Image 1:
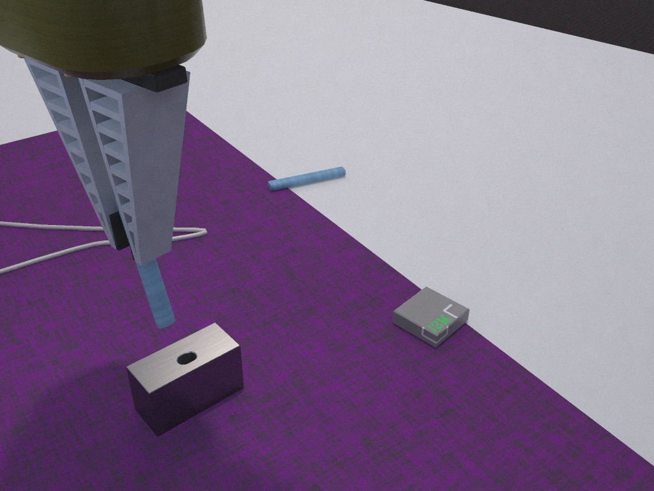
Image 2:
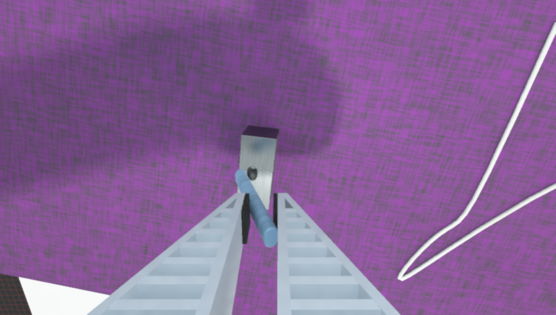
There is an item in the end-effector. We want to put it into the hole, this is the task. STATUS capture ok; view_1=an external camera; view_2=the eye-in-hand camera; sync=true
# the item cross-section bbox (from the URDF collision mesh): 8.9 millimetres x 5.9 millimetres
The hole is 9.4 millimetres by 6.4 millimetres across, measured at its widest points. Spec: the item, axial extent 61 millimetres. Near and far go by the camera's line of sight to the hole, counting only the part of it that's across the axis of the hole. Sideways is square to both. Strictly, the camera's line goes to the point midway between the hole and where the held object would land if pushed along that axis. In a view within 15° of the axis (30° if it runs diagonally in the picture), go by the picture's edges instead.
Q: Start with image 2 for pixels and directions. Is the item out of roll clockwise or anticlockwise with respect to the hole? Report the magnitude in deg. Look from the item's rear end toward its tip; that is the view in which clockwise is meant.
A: Anticlockwise, 6°
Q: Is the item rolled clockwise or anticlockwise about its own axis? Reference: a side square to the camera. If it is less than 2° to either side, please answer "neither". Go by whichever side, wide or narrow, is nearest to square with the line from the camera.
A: Clockwise
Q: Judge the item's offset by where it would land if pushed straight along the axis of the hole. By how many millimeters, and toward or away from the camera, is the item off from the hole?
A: 8 mm toward the camera.
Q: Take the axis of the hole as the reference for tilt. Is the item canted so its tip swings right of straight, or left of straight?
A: Left
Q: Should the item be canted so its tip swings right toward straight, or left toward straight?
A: Right
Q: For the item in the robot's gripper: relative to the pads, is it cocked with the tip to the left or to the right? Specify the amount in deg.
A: Left, 18°
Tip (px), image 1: [166, 324]
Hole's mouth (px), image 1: [186, 357]
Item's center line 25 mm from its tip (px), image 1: [149, 273]
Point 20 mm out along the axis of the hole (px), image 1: [182, 326]
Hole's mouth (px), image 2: [251, 173]
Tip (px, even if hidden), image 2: [240, 176]
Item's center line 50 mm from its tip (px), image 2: [264, 223]
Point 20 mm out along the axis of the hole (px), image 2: [247, 185]
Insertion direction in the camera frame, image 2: [0.06, -0.31, 0.95]
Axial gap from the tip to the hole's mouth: 2.8 cm
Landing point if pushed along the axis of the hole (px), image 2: [248, 160]
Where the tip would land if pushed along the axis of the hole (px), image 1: [173, 370]
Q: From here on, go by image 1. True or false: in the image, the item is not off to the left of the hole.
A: False
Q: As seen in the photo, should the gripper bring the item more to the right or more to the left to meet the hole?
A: It should bring it more to the right.
